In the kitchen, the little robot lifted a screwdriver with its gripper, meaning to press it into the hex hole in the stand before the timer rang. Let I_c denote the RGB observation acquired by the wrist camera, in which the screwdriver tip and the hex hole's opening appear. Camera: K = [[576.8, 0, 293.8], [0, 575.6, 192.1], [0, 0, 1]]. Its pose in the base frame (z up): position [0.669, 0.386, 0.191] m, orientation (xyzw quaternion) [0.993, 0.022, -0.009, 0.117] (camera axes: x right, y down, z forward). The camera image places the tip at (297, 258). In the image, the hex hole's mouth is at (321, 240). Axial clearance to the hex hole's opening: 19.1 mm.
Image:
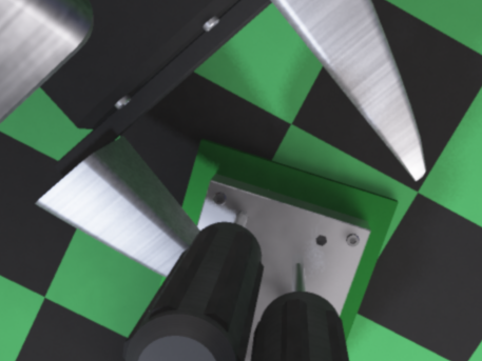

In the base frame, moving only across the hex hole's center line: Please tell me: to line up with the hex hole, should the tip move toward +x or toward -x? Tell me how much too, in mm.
+x, 9 mm
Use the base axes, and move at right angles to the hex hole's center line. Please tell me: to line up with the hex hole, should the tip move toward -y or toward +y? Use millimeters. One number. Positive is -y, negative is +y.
-1
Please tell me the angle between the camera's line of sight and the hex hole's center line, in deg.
18.2 deg
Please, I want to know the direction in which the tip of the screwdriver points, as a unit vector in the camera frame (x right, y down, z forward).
[-0.01, -0.26, 0.96]
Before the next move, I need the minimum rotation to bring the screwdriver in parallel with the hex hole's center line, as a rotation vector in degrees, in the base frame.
[-2, -2, 0]
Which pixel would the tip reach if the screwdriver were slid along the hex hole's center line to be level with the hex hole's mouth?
(298, 241)
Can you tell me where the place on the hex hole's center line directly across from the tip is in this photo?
(322, 257)
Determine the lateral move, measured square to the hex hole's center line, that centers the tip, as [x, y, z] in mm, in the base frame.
[8.7, 0.6, 0.0]
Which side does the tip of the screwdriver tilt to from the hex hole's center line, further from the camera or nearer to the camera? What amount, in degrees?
nearer, 2.0 deg
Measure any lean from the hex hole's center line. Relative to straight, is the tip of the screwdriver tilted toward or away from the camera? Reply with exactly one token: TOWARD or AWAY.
TOWARD
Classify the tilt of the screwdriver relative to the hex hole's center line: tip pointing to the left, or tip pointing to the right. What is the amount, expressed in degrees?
left, 1.7 deg
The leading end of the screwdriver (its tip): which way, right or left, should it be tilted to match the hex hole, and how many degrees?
Right, 1.7°
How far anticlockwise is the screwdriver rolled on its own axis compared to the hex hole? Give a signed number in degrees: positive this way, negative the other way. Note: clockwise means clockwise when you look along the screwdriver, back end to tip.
-11.2
